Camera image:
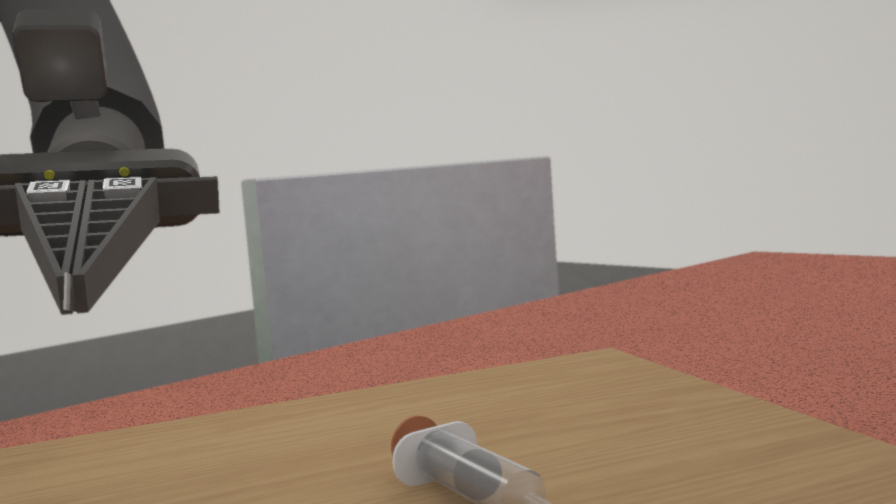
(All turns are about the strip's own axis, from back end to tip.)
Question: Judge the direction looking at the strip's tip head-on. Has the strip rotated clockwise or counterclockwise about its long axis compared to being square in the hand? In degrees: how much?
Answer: clockwise, 5°
